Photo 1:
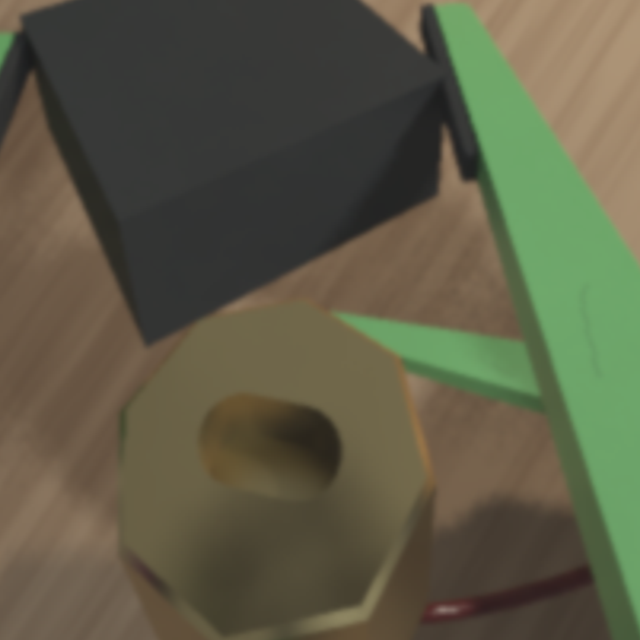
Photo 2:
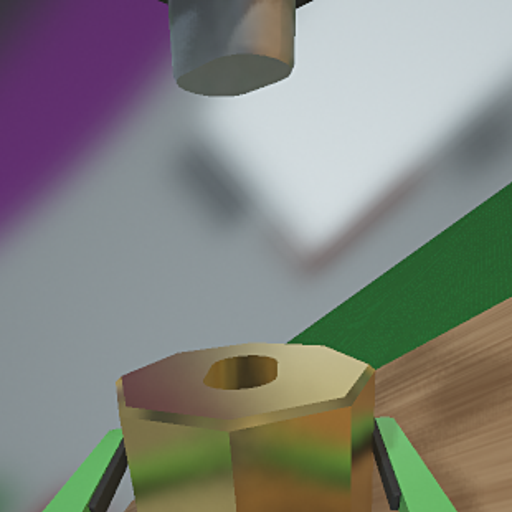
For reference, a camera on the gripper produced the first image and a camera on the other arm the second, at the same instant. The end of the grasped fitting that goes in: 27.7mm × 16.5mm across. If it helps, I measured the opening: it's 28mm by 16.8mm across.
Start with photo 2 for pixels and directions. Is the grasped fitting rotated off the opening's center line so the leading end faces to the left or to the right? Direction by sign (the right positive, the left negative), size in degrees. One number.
-3
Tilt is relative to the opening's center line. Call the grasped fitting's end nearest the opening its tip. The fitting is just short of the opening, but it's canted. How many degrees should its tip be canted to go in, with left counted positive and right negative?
-3°
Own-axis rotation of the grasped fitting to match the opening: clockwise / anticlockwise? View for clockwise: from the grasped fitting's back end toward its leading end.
clockwise
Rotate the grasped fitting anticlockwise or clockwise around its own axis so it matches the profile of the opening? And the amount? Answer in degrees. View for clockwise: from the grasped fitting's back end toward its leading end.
clockwise, 43°
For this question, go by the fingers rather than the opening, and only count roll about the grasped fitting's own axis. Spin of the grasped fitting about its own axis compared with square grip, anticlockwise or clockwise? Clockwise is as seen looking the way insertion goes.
anticlockwise
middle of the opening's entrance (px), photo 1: (269, 444)
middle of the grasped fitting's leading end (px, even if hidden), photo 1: (239, 240)
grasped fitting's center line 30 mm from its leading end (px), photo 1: (224, 91)
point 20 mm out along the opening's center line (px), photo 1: (259, 389)
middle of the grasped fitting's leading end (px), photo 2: (231, 78)
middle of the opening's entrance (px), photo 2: (242, 370)
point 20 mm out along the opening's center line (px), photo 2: (235, 284)
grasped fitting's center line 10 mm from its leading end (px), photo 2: (230, 14)
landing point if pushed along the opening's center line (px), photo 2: (253, 369)
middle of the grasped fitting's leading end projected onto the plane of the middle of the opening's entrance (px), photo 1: (271, 430)
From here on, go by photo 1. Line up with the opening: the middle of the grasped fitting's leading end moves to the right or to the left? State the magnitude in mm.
left, 1.0 mm
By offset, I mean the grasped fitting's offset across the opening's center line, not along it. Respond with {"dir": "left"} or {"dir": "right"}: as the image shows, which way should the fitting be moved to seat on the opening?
{"dir": "left"}
